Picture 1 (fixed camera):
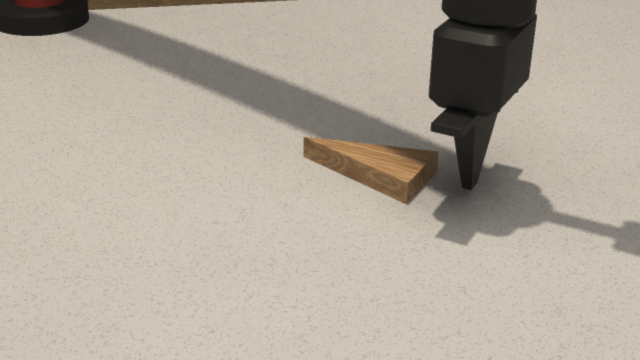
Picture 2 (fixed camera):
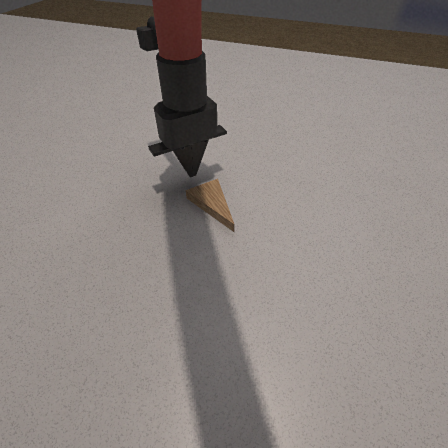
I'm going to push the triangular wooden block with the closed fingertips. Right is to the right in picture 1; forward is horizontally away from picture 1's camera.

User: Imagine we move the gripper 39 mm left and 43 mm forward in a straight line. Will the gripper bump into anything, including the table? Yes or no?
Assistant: Yes
